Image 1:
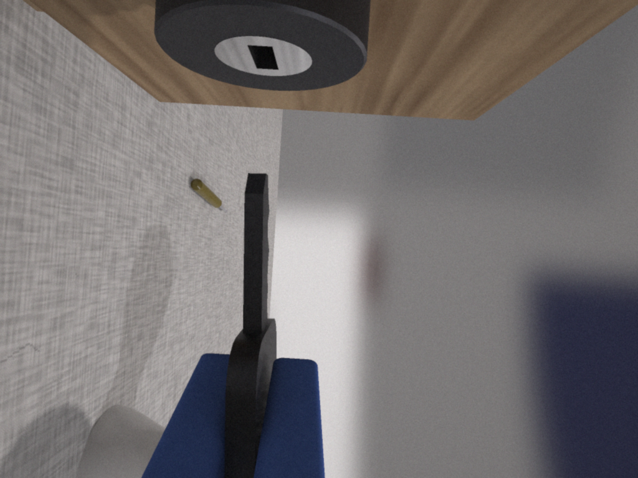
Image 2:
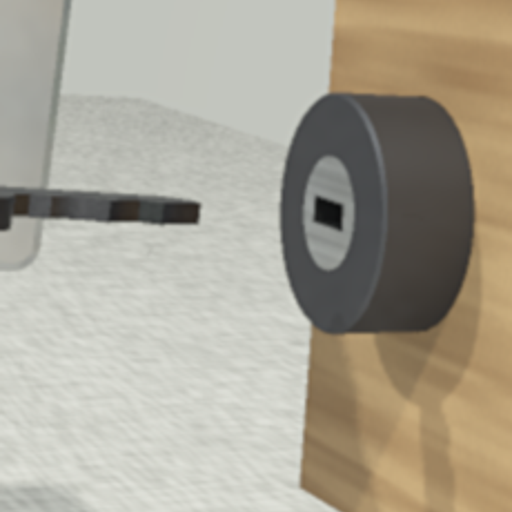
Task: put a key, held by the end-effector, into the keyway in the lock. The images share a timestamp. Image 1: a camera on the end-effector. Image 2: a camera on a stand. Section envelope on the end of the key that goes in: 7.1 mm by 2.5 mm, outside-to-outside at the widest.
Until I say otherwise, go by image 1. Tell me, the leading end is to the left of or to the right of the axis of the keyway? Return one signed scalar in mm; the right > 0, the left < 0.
+0.1
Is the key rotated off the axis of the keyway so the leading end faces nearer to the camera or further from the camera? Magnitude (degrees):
further, 1°
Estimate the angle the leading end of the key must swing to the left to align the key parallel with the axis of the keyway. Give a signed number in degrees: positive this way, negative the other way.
-2
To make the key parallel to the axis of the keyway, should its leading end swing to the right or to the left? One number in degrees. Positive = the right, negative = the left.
+2
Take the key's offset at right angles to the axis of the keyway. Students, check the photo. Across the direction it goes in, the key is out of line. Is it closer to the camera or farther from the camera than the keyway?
Farther
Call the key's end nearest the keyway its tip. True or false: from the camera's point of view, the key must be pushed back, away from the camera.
False
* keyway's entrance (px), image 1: [264, 57]
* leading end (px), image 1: [258, 174]
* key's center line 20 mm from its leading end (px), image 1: [256, 317]
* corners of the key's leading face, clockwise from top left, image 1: [248, 173], [266, 173], [268, 175], [250, 175]
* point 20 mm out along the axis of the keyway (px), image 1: [255, 204]
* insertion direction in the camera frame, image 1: [0.06, -1.00, -0.03]
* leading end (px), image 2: [196, 212]
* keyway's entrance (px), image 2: [328, 213]
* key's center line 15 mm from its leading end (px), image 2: [57, 205]
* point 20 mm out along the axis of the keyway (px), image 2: [156, 211]
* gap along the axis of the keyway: 15.8 mm
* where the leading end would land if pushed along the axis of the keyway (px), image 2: [331, 213]
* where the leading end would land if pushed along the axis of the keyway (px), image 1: [264, 59]
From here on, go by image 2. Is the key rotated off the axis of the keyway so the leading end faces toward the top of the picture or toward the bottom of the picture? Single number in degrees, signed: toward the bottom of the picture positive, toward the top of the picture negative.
+3
